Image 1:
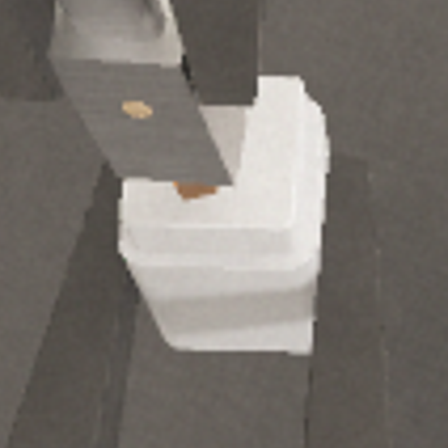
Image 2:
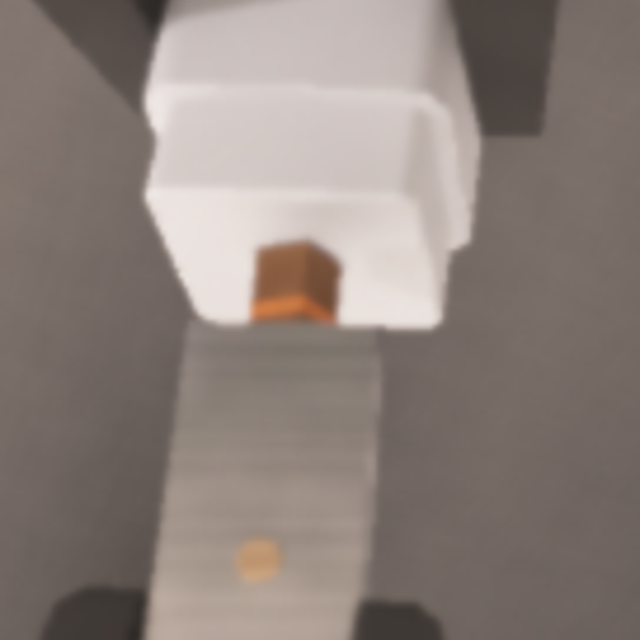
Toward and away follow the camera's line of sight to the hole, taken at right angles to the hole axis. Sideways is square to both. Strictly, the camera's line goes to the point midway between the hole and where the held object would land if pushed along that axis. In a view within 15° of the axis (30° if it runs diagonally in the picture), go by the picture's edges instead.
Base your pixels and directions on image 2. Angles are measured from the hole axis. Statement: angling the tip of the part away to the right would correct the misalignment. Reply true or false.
true
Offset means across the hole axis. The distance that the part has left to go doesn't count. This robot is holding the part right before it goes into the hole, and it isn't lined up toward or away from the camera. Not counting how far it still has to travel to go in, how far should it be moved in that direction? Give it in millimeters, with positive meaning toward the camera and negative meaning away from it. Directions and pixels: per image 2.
-4.7 mm
